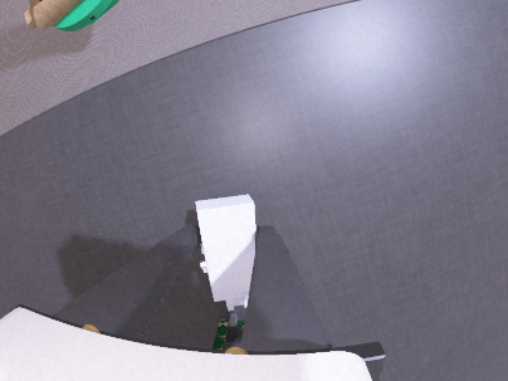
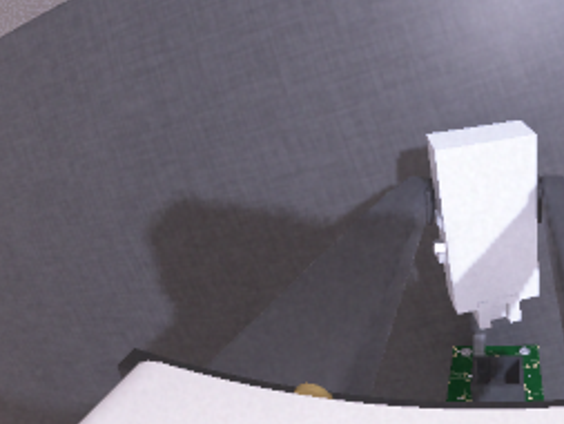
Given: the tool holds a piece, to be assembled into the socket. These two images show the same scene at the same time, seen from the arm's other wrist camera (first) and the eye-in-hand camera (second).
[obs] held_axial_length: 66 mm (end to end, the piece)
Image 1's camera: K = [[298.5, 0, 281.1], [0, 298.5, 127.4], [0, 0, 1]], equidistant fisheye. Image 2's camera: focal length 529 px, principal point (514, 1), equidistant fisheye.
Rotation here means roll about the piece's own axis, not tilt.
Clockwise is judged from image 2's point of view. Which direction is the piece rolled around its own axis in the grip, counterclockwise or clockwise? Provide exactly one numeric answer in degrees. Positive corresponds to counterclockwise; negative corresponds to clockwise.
18
